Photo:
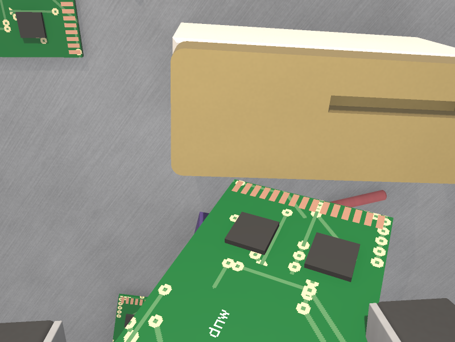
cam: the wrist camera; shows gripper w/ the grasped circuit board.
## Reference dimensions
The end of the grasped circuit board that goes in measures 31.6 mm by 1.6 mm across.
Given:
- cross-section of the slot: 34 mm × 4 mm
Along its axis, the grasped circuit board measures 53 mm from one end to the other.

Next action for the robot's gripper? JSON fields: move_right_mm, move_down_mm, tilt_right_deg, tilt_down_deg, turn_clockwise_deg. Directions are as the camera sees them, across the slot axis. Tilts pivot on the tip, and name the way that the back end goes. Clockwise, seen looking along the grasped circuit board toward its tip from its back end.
{"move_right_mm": 25.2, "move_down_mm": -12.5, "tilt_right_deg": 28, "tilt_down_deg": -9, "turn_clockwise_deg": 4}

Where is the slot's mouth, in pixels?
[401, 107]

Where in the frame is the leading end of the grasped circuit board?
[307, 199]

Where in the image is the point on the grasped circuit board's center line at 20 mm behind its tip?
[273, 274]

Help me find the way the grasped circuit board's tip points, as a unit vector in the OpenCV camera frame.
[0.42, -0.54, 0.73]

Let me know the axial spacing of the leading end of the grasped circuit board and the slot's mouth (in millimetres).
18.7

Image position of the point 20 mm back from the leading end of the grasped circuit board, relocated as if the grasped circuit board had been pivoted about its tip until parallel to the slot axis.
[339, 267]

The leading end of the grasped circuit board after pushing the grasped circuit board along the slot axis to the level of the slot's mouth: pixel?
[289, 159]
